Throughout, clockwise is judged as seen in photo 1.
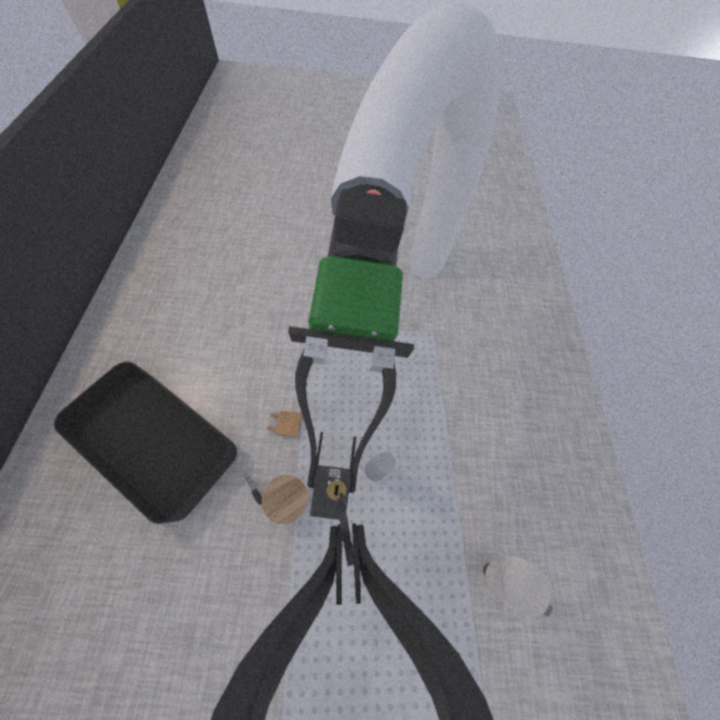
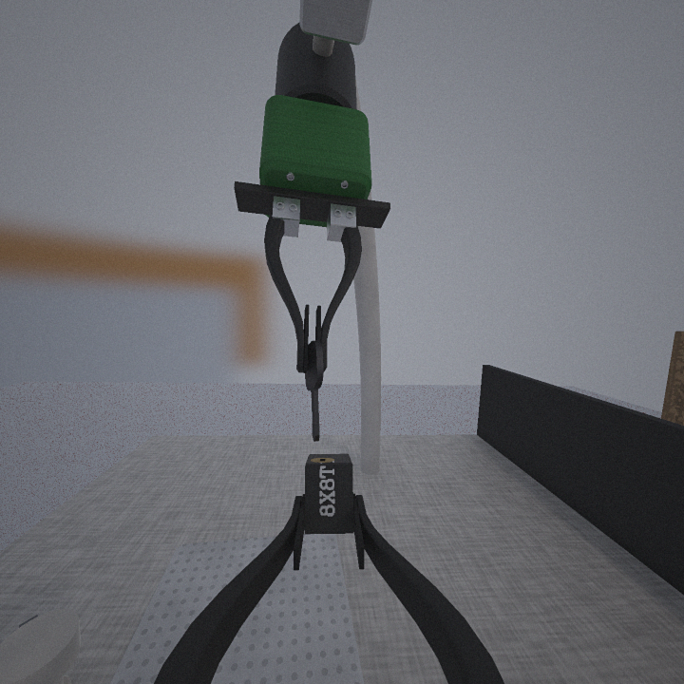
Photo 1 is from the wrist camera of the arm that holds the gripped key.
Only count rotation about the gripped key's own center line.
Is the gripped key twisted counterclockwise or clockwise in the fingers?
counterclockwise
